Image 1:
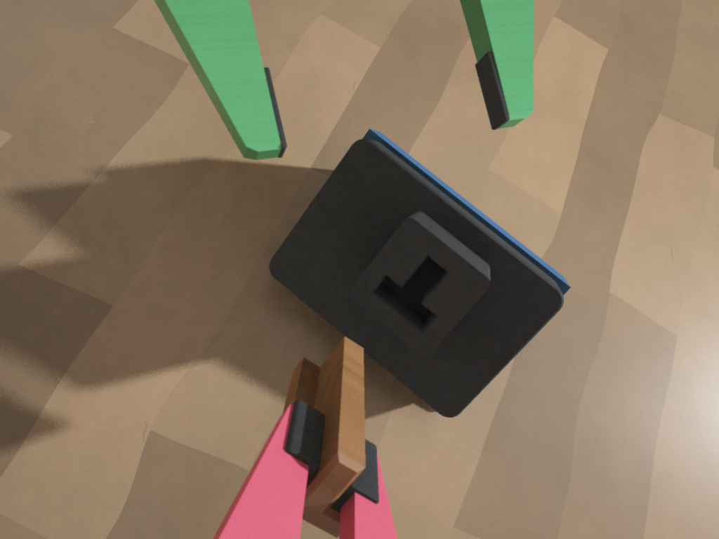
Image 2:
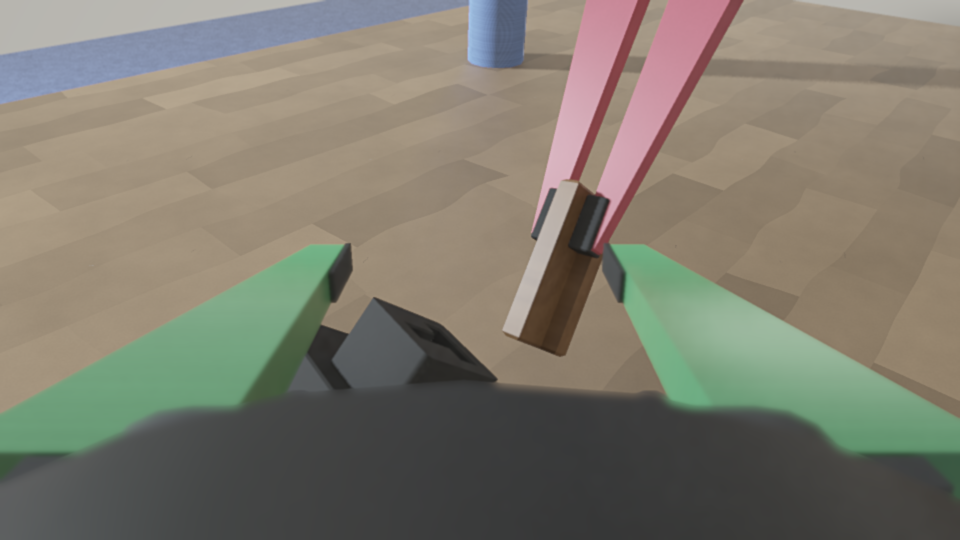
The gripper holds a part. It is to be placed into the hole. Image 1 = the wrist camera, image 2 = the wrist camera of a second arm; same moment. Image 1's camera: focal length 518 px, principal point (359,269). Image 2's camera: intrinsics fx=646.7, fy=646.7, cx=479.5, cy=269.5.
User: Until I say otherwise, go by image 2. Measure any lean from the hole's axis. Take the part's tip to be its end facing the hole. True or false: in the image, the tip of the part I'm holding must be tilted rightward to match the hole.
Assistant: False
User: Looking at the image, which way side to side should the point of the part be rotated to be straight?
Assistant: Left
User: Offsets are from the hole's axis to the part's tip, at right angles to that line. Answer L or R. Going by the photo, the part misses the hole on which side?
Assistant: R
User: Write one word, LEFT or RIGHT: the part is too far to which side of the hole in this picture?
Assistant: RIGHT
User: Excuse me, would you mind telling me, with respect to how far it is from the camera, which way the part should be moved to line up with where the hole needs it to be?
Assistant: Nearer the camera
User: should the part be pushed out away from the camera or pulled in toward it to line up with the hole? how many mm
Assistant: pulled in toward the camera, 21.8 mm
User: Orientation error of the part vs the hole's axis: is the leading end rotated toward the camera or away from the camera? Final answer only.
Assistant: toward
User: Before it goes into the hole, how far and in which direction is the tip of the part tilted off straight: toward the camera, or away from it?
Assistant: 9° toward the camera
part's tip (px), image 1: (336,362)
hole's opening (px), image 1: (417,288)
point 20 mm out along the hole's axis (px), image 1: (408,305)
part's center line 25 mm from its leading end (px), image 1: (332,410)
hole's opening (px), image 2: (435,338)
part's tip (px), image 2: (525,343)
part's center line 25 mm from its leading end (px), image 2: (553,272)
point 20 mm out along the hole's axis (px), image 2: (473,282)
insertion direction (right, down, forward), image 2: [-0.56, 0.83, 0.09]
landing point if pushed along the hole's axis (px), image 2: (507,370)
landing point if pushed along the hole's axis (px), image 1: (345,351)
